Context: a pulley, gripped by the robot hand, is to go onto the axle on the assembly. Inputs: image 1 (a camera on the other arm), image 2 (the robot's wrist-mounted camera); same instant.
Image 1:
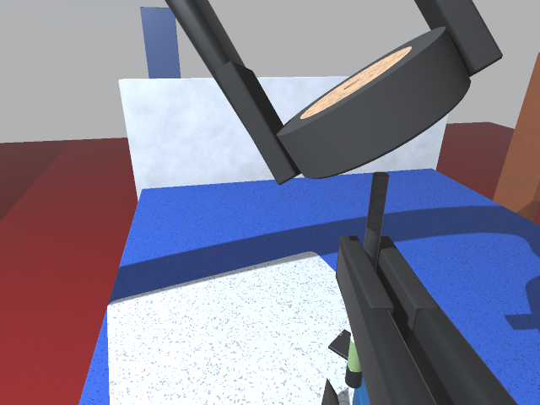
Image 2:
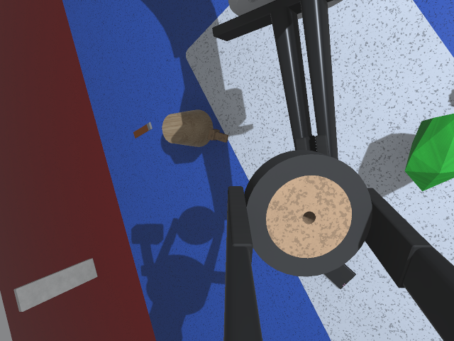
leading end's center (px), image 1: (377, 129)
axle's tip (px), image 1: (381, 173)
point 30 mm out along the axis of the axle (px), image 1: (394, 70)
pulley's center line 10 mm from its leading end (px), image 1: (360, 99)
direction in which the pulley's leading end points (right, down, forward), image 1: [0.56, 0.80, 0.24]
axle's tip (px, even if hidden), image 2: (301, 203)
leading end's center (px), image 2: (298, 206)
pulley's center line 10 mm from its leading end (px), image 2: (305, 213)
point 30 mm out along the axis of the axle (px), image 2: (277, 224)
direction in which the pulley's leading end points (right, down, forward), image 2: [-0.03, -0.17, 0.98]
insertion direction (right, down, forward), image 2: [0.54, -0.19, 0.82]
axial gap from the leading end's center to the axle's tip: 13.9 mm
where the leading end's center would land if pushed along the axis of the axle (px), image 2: (308, 197)
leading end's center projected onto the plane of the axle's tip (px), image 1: (371, 176)
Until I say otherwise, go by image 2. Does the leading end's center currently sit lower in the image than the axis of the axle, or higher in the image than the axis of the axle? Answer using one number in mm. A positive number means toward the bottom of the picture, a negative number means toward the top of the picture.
-3.5
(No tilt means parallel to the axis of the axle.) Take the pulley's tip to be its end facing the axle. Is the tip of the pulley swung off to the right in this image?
No.
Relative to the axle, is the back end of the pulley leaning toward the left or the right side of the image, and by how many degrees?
Toward the right side, 35 degrees
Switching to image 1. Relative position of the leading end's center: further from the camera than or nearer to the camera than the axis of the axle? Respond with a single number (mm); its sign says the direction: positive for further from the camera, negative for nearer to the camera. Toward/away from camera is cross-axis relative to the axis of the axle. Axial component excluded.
-3.9
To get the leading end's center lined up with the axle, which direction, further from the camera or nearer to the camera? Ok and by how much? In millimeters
3.9 mm further
